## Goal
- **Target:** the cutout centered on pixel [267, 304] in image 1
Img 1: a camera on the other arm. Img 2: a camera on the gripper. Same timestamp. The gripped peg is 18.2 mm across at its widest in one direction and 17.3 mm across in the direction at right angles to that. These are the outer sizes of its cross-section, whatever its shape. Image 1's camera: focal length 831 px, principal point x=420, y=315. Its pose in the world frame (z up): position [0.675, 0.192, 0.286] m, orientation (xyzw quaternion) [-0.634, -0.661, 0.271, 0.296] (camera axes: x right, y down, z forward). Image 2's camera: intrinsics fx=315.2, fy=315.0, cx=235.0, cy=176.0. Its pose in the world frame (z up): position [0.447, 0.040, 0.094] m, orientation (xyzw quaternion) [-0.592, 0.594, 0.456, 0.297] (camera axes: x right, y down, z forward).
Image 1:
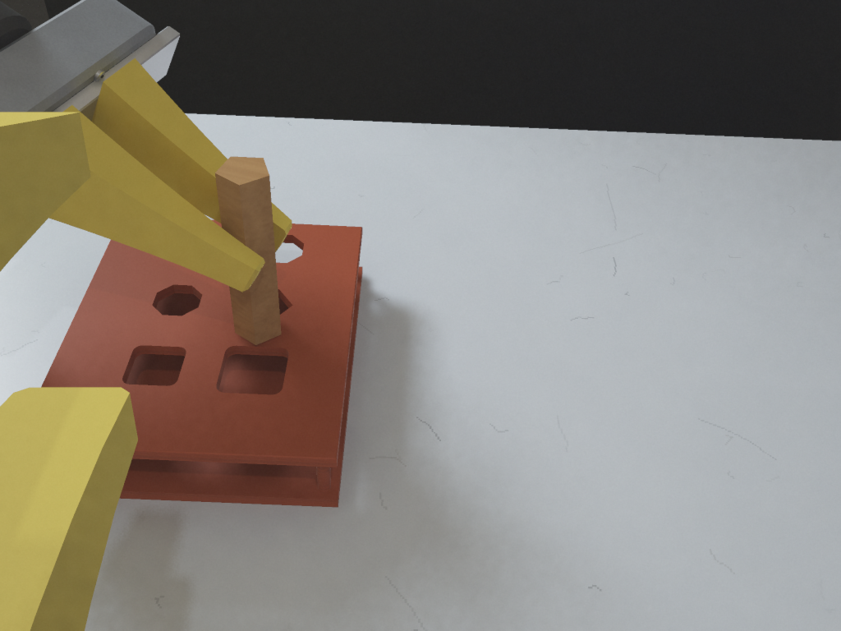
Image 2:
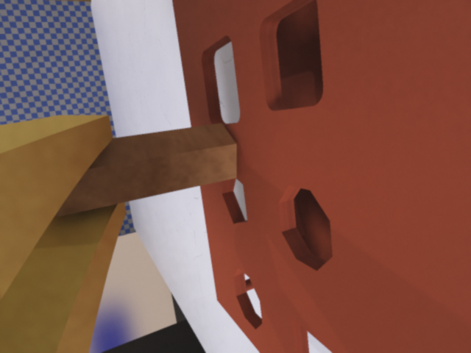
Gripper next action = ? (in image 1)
Twist the gripped peg 17° counterclockwise, as seen from its tail end. Shift the gripped peg 4.5 mm right and 15.3 mm away from the camera. Then push it straight in.
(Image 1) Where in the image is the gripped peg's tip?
x=259, y=328
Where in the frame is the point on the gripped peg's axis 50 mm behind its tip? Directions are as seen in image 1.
x=249, y=227
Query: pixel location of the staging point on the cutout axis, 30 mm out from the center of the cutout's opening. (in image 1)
x=262, y=246
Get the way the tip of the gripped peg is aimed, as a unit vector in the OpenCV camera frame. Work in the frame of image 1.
[-0.06, 0.74, 0.67]
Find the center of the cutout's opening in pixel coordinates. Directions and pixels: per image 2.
x=233, y=198
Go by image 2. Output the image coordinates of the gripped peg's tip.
x=225, y=152
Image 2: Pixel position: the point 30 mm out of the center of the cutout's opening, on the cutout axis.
x=143, y=220
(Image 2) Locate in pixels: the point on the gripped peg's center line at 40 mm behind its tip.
x=92, y=176
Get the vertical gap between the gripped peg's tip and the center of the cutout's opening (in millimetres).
1.2 mm
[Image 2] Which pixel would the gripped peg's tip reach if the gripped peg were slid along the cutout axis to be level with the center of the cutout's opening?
x=229, y=152
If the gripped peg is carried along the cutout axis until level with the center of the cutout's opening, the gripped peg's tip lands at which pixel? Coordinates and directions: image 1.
x=259, y=330
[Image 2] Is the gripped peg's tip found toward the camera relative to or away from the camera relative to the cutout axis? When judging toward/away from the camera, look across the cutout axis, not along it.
toward
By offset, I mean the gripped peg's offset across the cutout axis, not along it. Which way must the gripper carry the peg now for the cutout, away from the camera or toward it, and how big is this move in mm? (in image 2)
Away from the camera, 4.1 mm.
